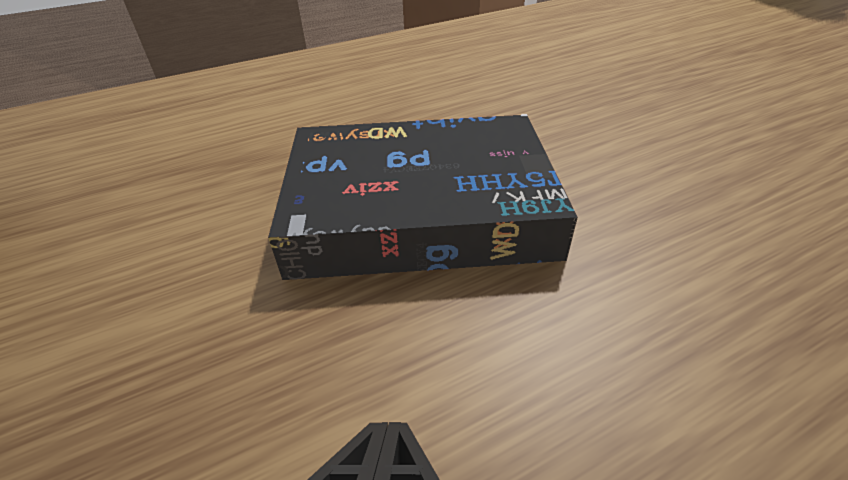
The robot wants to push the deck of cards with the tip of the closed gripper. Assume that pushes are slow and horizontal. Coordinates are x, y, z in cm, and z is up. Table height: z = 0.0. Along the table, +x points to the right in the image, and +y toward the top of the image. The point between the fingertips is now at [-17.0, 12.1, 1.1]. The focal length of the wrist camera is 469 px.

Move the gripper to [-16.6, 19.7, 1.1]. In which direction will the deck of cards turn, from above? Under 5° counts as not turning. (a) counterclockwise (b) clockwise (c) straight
c

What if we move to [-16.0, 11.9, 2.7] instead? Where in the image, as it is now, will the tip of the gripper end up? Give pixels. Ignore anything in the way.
[439, 410]

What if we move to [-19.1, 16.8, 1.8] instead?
[318, 256]
